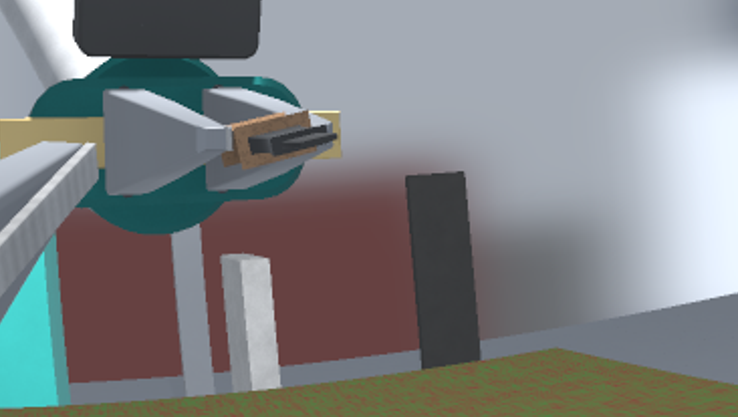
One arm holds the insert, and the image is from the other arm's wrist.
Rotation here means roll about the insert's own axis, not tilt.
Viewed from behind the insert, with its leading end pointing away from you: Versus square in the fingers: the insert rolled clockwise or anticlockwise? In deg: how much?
11° clockwise

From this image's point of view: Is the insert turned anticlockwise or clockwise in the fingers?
anticlockwise

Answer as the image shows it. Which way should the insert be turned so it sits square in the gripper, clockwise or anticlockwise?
clockwise
